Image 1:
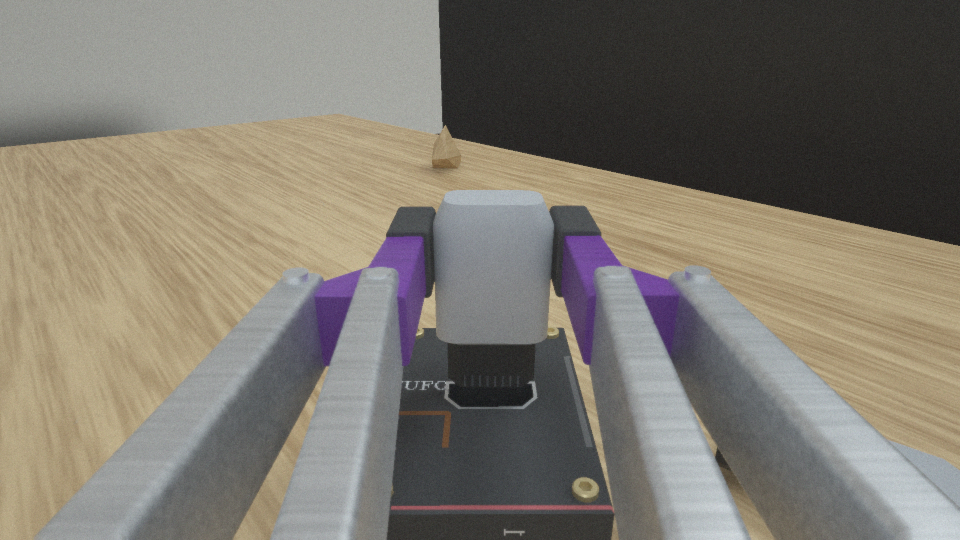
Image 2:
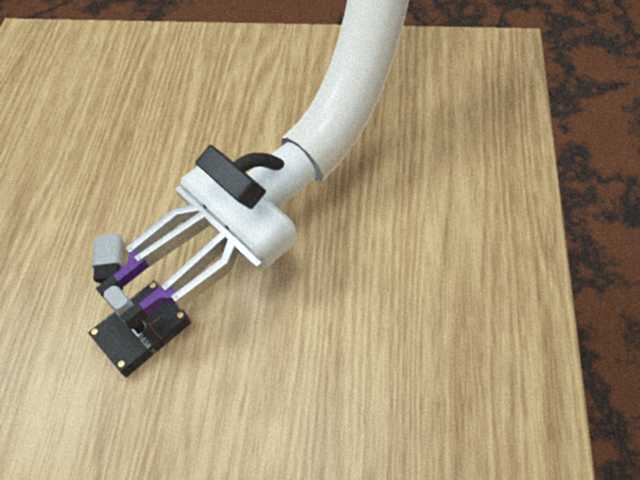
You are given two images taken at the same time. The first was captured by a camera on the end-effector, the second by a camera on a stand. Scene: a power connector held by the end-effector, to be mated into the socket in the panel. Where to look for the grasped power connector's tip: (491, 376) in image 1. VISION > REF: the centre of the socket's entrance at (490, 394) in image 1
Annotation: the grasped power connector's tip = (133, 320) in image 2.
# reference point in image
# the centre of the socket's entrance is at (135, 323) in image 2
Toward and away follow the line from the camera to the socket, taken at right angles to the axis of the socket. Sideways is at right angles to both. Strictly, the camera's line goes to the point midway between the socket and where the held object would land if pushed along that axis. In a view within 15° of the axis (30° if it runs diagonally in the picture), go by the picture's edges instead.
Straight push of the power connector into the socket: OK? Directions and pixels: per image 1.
Yes. It's lined up and straight, so guide it straight in.
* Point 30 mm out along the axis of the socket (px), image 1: (491, 300)
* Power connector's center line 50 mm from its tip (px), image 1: (493, 205)
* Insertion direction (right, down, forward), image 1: [0.00, 0.92, 0.40]
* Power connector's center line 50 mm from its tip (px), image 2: (116, 298)
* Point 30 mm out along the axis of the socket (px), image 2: (125, 310)
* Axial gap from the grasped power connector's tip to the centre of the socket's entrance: 6.1 mm
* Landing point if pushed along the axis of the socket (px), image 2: (135, 323)
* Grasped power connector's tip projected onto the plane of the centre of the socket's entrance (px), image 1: (490, 394)
